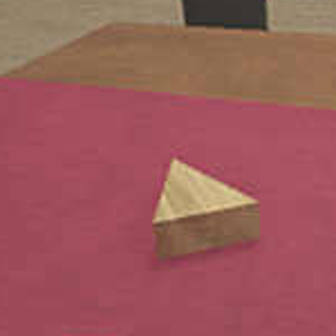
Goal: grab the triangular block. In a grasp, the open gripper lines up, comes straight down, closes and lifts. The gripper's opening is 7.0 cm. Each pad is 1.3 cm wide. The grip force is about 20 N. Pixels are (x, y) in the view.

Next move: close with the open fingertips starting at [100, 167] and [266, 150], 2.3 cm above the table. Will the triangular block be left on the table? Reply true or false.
true
